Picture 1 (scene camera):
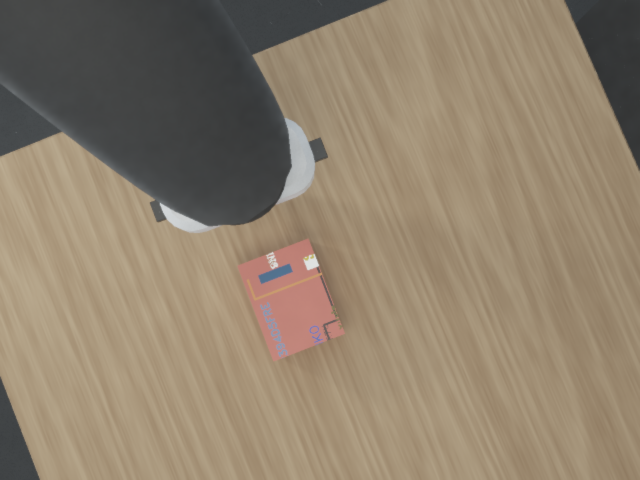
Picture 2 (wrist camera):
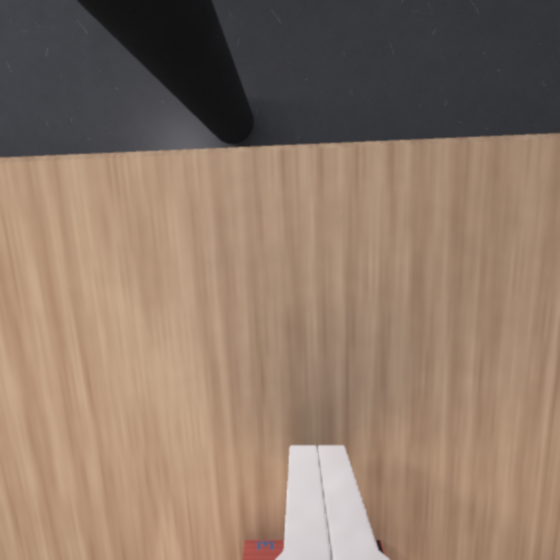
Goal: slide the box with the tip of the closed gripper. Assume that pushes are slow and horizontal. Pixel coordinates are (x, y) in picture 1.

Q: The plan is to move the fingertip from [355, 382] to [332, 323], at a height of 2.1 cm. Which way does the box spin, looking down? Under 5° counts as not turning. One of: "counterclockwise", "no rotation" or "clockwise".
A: counterclockwise
